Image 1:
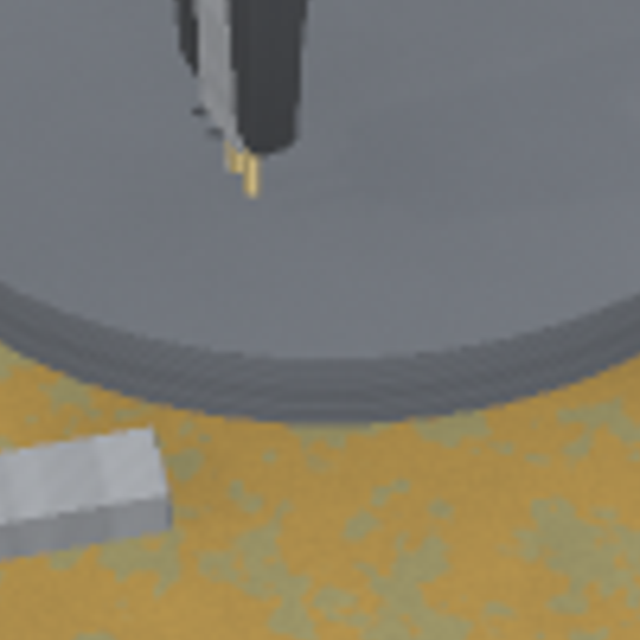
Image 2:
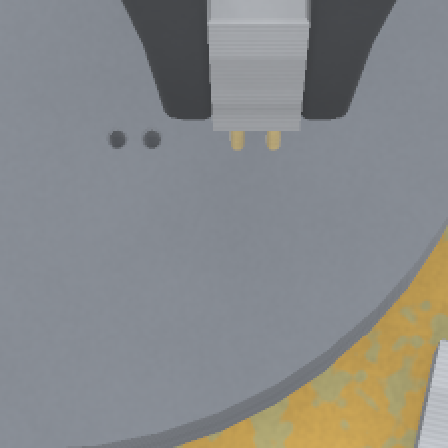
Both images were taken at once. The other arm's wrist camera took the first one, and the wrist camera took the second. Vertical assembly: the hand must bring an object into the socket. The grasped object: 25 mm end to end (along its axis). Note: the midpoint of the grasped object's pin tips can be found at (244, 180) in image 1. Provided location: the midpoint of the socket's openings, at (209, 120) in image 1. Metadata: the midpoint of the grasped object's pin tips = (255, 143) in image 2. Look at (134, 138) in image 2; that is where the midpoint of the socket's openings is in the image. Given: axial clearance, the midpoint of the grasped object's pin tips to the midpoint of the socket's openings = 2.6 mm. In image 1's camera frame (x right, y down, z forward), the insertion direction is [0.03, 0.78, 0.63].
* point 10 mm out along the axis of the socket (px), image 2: (125, 87)
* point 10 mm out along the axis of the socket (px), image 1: (205, 36)
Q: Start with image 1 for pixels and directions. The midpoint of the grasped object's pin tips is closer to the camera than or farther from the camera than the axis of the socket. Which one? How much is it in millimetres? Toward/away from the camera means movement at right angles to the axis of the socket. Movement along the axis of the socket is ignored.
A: 11.9 mm closer
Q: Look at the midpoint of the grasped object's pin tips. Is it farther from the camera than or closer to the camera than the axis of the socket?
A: closer
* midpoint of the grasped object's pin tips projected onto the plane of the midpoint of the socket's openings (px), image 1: (244, 201)
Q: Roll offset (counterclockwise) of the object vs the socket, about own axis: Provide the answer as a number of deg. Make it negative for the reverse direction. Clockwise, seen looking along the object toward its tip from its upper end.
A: 0
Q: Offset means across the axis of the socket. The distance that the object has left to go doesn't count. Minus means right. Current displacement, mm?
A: -3.0 mm
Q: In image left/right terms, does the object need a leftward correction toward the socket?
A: Yes
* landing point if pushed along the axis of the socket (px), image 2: (255, 155)
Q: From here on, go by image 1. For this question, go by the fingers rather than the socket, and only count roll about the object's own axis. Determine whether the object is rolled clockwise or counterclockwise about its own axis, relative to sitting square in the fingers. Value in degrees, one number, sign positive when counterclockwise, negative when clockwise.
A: 0
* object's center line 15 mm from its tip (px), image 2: (257, 61)
